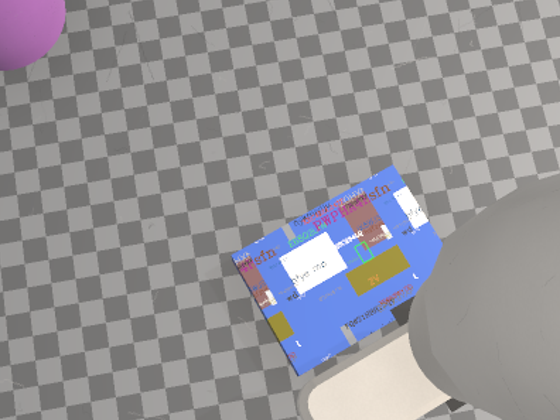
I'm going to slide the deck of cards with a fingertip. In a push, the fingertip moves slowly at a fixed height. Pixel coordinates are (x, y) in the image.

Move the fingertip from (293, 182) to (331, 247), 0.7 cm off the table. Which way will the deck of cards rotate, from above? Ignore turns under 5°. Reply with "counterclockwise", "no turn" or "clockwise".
no turn
